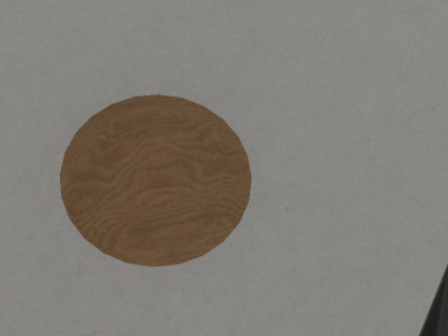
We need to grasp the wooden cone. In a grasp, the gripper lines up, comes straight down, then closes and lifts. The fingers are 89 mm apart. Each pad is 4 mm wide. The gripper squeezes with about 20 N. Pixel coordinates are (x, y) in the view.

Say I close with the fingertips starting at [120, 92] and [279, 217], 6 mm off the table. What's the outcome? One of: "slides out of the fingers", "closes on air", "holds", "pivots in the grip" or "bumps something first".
slides out of the fingers
